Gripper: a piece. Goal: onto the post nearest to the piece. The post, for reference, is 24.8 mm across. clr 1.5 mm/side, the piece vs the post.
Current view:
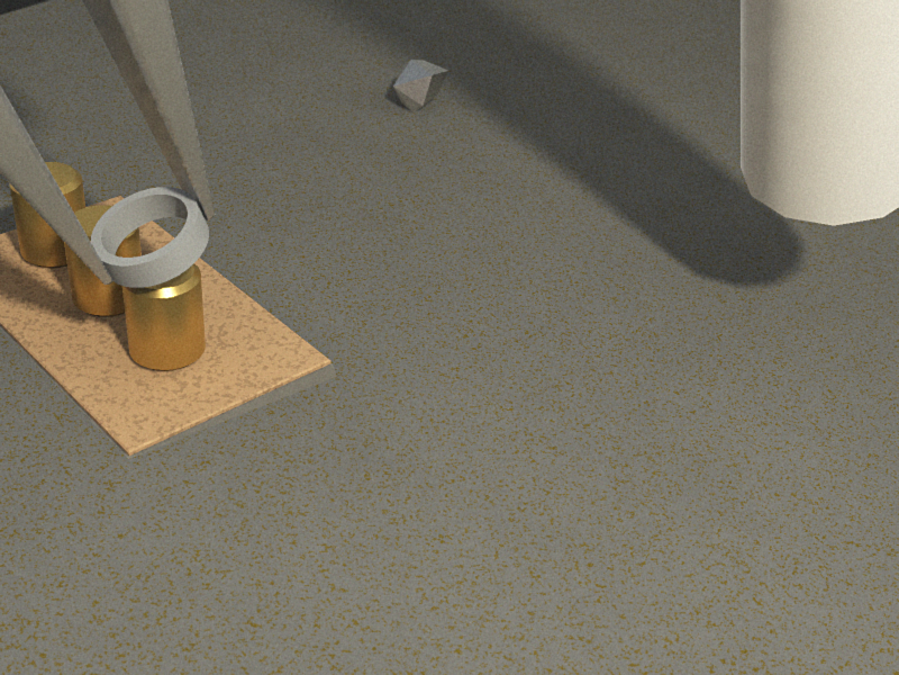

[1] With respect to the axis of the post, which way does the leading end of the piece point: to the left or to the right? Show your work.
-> Leading end at [156, 247]
10 mm back along its center line: [144, 224]
If it were straight, that would be at [154, 220]
The difference has a component of 10.4 px to the left
At about 3.34 px/mm, that's 10.4 / 3.34 = 3.1 mm
Its tail end leans asin(3.1 / 10) = 18° that way, so its leading end points to the right
=> Right

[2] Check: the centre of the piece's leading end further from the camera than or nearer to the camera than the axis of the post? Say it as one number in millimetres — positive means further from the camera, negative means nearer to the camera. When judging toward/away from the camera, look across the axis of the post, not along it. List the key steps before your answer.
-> Leading end at [156, 247], post at [160, 270]
Gap along the axis ≈ 8.0 mm
Pushed straight on, it lands at [158, 269]
Its miss has a component of 1.6 px further from the camera
Scale that way ≈ 1.71 px/mm
Offset = 1.6 / 1.71 = 0.9 mm
=> 0.9

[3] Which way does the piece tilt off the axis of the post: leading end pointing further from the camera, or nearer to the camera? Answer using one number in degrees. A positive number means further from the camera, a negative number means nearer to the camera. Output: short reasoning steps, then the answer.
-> Leading end at [156, 247]
10 mm back along its center line: [144, 224]
If it were straight, that would be at [154, 220]
The difference has a component of 2.3 px nearer to the camera
At about 1.66 px/mm, that's 2.3 / 1.66 = 1.4 mm
Its tail end leans asin(1.4 / 10) = 8° that way, so its leading end points further from the camera
=> 8

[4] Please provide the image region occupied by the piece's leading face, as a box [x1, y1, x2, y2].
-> [104, 209, 209, 288]

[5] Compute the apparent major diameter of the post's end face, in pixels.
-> 67 px

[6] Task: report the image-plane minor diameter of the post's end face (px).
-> 35 px

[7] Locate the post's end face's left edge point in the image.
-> [127, 273]

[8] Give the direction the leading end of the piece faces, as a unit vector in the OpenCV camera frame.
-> [0.21, 0.65, 0.73]

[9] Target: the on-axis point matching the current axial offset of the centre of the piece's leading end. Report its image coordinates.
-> [159, 249]
